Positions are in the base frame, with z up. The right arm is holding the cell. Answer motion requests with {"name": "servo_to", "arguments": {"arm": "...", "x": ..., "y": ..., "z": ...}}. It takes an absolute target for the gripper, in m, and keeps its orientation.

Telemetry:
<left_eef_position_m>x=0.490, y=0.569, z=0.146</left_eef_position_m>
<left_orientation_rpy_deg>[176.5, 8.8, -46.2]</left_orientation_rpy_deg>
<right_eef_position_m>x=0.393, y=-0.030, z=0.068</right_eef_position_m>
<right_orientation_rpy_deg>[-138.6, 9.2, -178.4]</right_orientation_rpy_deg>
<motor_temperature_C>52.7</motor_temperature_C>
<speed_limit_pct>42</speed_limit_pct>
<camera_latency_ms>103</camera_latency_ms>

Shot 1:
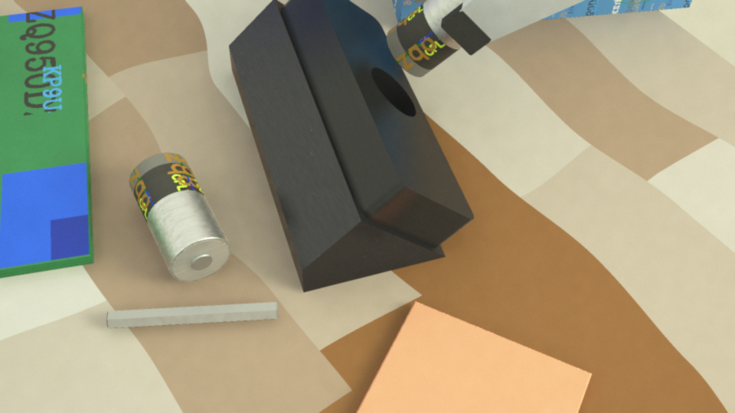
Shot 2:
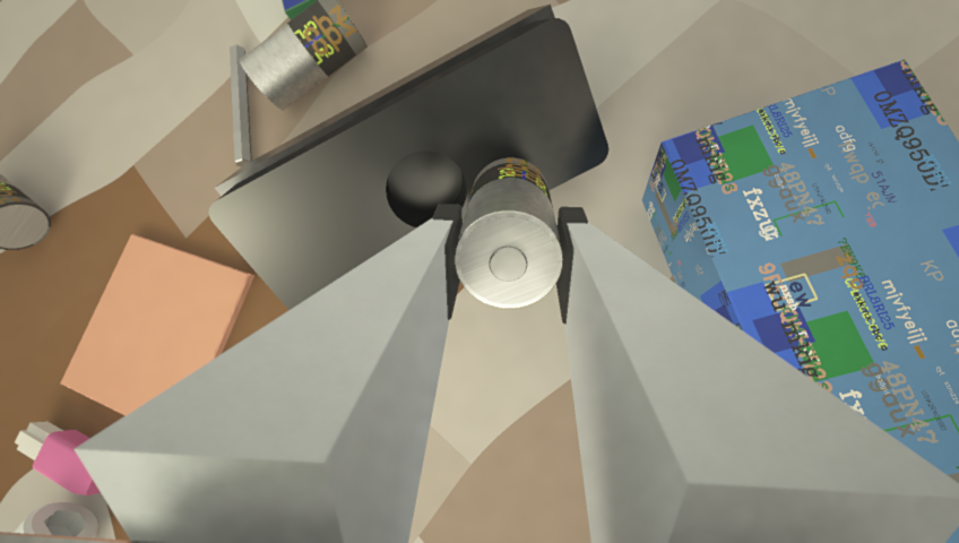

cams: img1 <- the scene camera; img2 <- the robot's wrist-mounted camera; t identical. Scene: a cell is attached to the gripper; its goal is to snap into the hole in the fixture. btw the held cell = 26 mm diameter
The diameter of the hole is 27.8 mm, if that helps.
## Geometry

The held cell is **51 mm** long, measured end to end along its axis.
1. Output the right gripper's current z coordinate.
0.068
